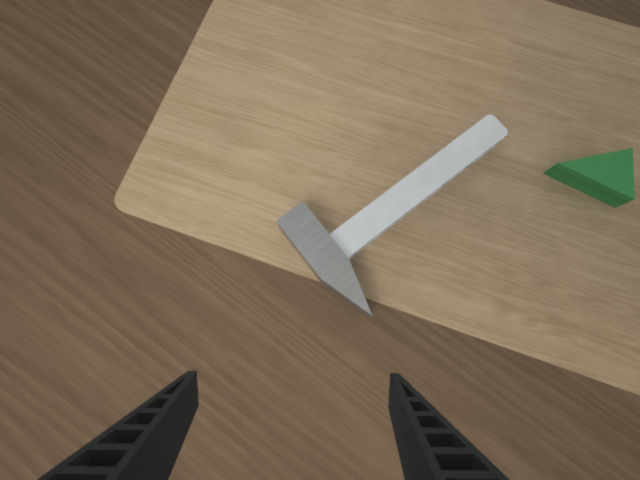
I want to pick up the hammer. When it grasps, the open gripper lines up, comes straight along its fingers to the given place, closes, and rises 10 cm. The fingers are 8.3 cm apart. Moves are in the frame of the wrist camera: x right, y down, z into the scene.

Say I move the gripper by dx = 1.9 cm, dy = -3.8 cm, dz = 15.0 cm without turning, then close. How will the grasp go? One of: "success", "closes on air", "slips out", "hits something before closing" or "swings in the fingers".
slips out
